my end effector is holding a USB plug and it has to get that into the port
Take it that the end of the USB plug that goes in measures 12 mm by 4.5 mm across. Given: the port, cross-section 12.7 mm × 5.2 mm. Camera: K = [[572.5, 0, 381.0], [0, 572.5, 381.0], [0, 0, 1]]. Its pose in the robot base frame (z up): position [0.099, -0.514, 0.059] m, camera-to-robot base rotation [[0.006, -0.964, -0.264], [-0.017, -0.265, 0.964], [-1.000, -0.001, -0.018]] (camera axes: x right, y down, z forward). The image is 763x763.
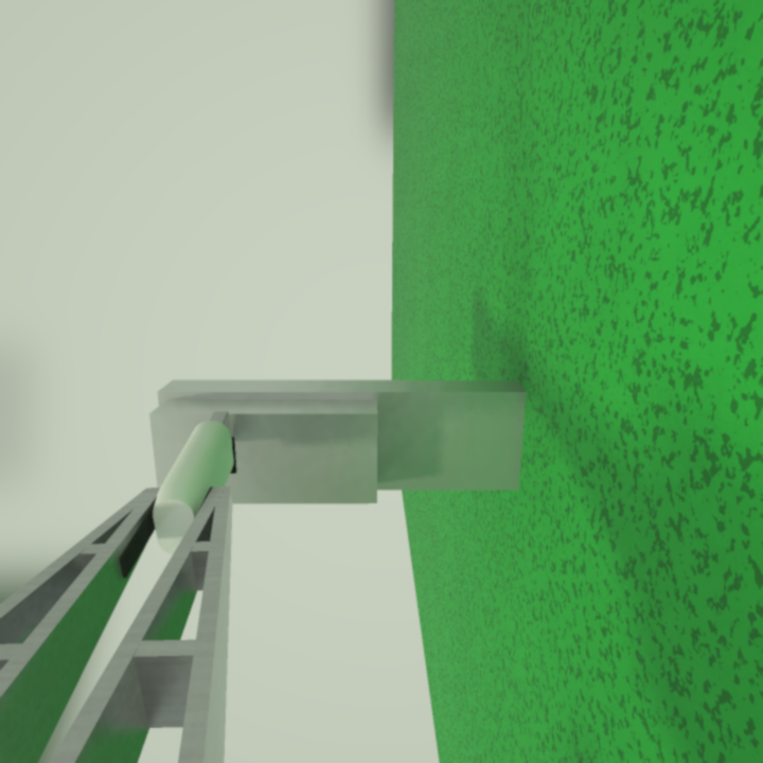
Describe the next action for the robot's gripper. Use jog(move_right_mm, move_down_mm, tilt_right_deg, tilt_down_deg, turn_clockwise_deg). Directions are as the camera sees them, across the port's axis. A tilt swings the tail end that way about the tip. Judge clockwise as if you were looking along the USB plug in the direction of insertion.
jog(-0.2, 10.2, -1, -7, 1)
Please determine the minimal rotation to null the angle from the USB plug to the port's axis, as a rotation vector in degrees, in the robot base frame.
[-1, 0, 7]
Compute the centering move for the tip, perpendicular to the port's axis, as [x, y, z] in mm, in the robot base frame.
[-10.2, 0.0, 0.1]
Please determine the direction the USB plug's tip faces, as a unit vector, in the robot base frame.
[0.12, 0.99, 0.02]
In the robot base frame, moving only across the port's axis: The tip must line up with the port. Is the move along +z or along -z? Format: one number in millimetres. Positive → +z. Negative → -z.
0
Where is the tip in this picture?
[223, 428]
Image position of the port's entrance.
[227, 455]
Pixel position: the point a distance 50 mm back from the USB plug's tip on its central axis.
[175, 527]
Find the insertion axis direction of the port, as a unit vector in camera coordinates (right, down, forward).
[-0.02, -0.26, 0.96]
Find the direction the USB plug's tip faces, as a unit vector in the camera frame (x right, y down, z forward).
[-0.04, -0.38, 0.93]
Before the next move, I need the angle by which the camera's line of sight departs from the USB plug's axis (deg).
30°
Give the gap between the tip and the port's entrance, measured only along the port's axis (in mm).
3 mm
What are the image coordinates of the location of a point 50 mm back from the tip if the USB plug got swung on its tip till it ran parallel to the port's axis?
[168, 505]
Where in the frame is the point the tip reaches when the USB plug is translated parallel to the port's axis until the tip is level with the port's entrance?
[225, 425]
